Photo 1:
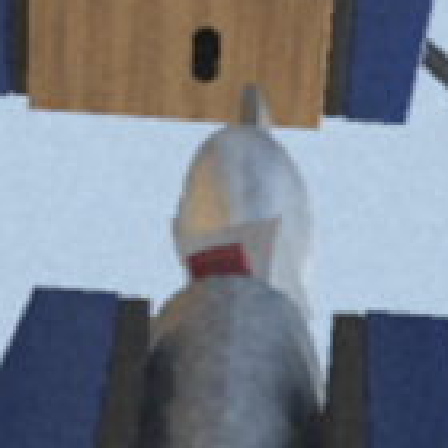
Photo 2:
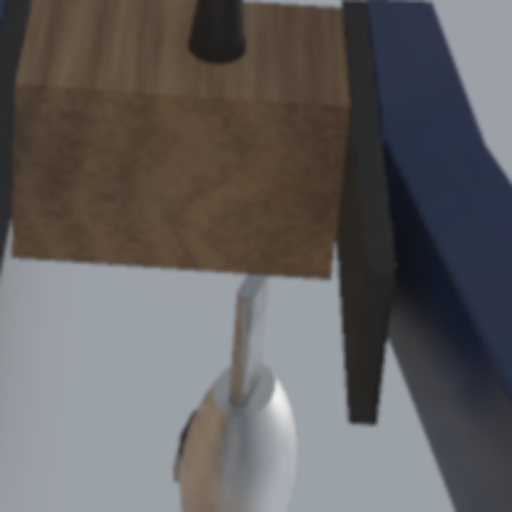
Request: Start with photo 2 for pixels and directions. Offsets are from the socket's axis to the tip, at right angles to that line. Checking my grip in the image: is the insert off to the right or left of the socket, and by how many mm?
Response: Right, 4.3 mm
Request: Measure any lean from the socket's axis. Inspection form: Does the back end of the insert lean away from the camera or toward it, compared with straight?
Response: The back end leans 5° toward the camera.
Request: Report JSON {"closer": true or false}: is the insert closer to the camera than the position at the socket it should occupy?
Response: {"closer": false}
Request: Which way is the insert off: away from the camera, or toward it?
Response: away
